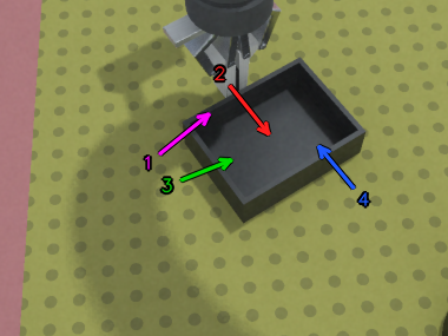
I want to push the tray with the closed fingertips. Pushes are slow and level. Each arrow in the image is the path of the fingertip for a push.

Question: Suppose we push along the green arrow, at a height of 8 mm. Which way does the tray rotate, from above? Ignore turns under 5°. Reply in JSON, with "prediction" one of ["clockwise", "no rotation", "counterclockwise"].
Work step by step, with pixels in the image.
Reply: The push goes from (181, 179) to (230, 160).
In the image, it goes mostly right.
The center of mass is at (272, 140).
The push's line passes through the center of mass.
Pushing right, through the center of mass, slides it with almost no turn.
Answer: {"prediction": "no rotation"}
